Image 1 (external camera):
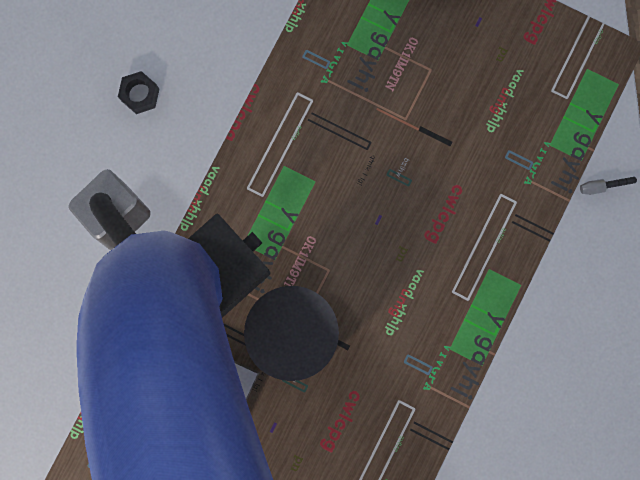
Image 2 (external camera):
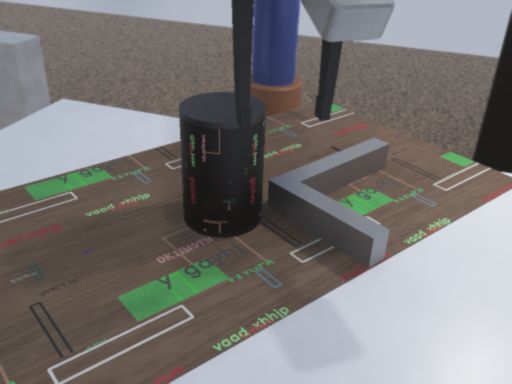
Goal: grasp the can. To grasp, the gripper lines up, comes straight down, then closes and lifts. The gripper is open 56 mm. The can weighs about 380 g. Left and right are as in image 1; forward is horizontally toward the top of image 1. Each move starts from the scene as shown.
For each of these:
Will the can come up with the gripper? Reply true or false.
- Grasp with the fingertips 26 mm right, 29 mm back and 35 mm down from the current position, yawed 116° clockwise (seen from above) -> false
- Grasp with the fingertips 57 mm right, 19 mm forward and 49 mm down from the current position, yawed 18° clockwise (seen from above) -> false
